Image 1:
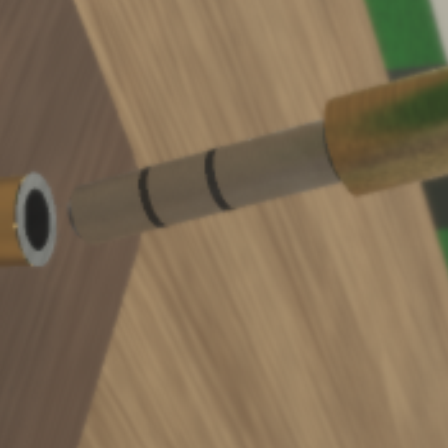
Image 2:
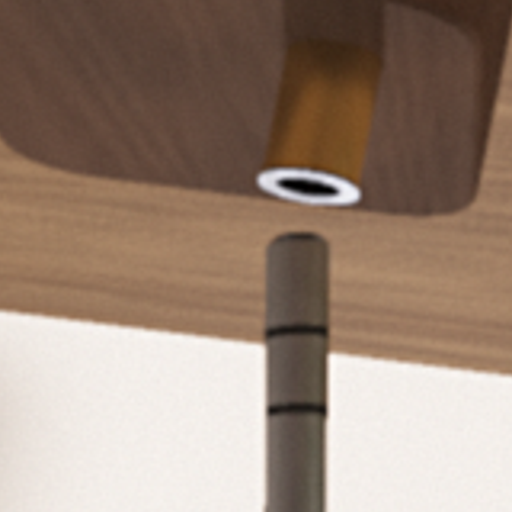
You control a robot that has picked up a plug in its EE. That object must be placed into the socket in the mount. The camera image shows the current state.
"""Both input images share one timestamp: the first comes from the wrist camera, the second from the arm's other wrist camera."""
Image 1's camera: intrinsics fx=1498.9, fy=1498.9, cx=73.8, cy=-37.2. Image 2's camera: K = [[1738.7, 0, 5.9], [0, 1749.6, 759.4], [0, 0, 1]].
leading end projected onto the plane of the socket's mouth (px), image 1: (36, 219)
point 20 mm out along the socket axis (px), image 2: (267, 390)
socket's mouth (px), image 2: (308, 187)
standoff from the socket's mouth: 4.9 mm
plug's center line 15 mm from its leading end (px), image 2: (296, 392)
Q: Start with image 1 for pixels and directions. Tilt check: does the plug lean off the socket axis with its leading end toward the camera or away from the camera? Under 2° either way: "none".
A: away
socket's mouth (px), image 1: (36, 219)
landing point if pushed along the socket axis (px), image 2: (308, 187)
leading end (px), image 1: (79, 217)
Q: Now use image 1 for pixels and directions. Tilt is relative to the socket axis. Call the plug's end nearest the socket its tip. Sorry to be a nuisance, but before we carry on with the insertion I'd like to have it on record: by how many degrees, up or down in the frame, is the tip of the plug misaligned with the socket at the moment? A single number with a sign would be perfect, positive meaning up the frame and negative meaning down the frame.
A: -9°
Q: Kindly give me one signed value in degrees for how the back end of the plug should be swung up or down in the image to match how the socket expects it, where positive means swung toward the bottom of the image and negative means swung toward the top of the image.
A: +9°
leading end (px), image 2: (298, 237)
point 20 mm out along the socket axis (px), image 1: (216, 207)
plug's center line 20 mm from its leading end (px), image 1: (251, 171)
